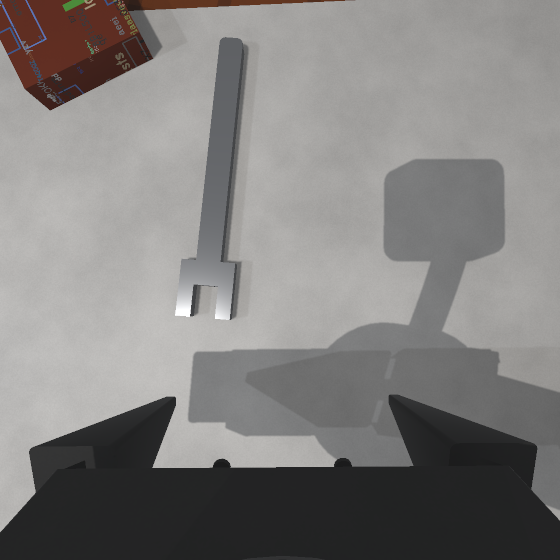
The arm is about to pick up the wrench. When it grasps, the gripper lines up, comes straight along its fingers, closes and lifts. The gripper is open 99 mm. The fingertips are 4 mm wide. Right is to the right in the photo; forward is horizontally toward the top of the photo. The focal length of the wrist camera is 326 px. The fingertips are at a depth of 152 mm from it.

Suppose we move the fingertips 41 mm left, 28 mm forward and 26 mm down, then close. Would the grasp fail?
Yes

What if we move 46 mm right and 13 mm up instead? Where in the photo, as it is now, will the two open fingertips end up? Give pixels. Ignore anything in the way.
[273, 409] and [507, 407]

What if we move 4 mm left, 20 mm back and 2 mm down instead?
[168, 443] and [379, 441]

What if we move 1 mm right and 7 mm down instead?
[183, 396] and [386, 394]

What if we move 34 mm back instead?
[173, 477] and [390, 476]

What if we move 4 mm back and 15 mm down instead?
[185, 400] and [379, 398]

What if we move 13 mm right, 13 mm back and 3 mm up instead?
[202, 431] and [421, 429]
